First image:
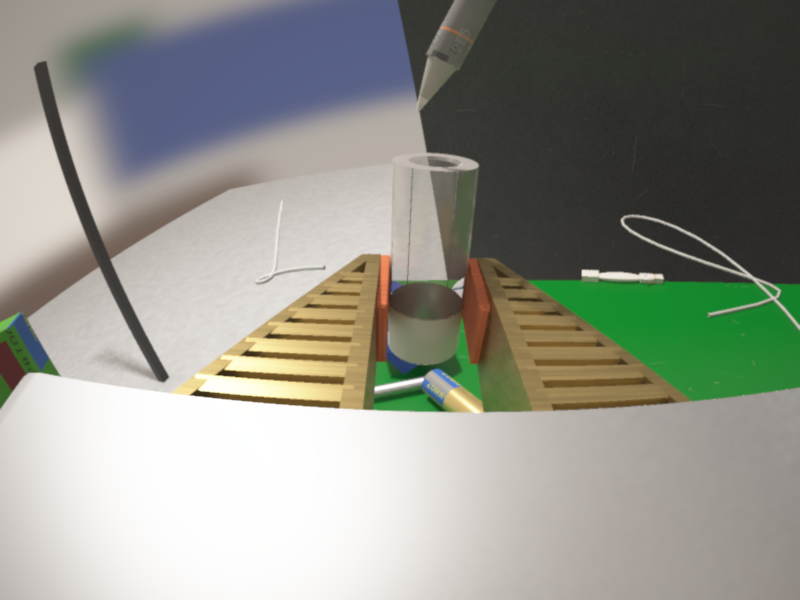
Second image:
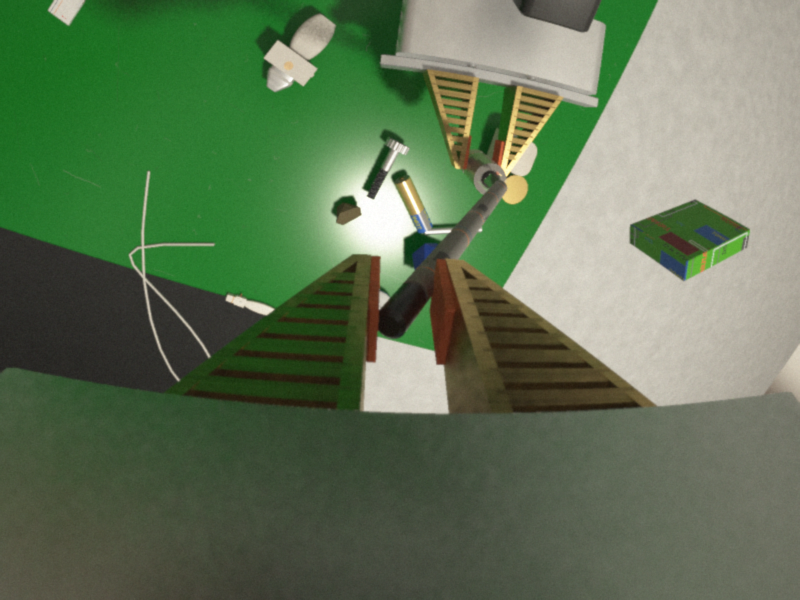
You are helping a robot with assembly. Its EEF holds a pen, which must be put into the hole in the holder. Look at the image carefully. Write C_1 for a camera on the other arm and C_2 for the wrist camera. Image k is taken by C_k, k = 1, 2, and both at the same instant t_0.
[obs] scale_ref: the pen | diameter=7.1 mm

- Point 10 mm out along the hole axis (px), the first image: (438, 114)
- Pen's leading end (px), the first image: (418, 110)
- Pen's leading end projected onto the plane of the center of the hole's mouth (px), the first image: (415, 161)
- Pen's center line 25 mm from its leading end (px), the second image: (495, 193)
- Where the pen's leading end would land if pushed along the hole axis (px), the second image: (498, 178)
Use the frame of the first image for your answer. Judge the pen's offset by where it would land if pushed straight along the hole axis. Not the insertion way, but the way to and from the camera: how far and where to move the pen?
2 mm farther from the camera
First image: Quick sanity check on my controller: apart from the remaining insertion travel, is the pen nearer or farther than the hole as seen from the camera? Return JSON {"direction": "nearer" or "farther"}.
{"direction": "nearer"}
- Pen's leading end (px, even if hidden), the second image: (503, 183)
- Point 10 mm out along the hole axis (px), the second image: (494, 184)
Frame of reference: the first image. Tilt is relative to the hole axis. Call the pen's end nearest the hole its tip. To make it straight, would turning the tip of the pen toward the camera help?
No
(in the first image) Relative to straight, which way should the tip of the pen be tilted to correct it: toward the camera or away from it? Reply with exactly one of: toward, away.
away
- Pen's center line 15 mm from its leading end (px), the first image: (451, 44)
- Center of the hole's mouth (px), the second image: (490, 179)
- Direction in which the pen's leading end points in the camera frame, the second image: [0.38, -0.44, 0.82]
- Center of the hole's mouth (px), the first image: (435, 161)
